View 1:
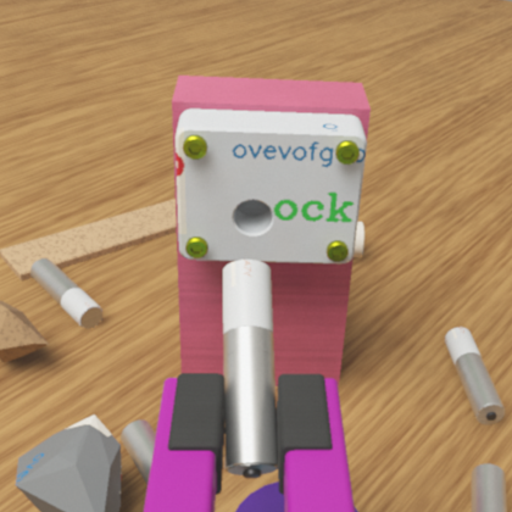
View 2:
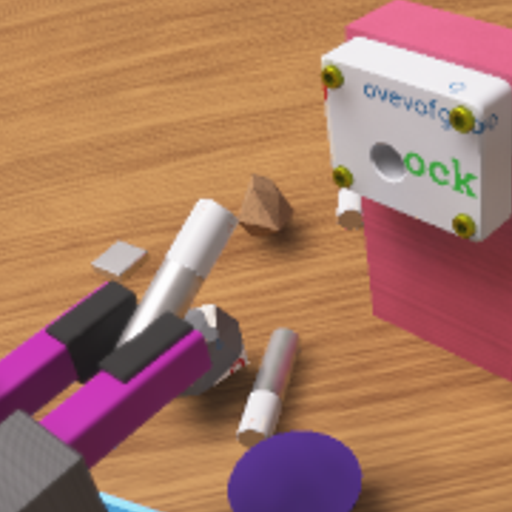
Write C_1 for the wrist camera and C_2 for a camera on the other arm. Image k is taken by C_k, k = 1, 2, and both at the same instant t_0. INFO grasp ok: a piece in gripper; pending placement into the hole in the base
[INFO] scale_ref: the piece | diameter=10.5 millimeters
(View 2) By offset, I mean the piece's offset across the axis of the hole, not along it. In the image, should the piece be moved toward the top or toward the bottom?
Bottom

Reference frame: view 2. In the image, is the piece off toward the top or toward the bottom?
Top

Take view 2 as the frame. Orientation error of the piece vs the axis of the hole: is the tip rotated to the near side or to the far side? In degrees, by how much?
18.9° to the near side

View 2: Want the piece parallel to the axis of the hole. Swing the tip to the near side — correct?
No

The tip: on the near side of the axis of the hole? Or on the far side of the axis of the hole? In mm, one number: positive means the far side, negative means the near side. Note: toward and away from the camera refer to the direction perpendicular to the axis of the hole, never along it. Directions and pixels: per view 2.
-10.9

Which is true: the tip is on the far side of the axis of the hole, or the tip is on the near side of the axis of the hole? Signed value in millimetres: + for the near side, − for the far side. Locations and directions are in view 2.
10.9

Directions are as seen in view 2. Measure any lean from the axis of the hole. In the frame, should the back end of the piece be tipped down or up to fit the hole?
up
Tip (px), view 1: (246, 269)
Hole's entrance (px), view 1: (252, 217)
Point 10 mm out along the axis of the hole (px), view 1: (252, 234)
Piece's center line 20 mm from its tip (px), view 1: (249, 354)
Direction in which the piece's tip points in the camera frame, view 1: [-0.05, -0.89, 0.45]
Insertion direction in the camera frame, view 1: [-0.04, -0.55, 0.83]
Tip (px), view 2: (219, 209)
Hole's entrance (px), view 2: (387, 162)
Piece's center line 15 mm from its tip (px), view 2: (186, 266)
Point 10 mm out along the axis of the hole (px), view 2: (363, 179)
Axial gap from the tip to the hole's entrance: 56.5 mm
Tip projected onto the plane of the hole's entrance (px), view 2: (378, 103)
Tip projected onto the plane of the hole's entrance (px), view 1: (249, 161)
